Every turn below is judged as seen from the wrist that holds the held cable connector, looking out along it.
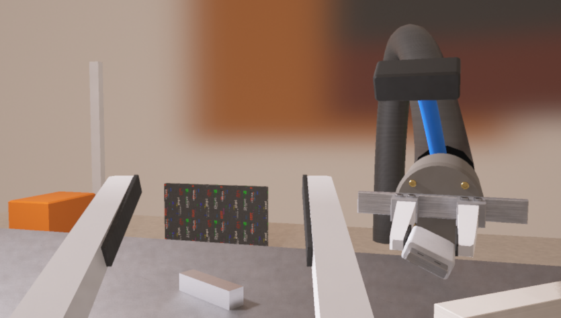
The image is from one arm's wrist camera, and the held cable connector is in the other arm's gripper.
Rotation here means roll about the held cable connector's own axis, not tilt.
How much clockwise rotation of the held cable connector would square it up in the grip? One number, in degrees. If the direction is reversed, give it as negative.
+23

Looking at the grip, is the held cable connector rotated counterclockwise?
Yes
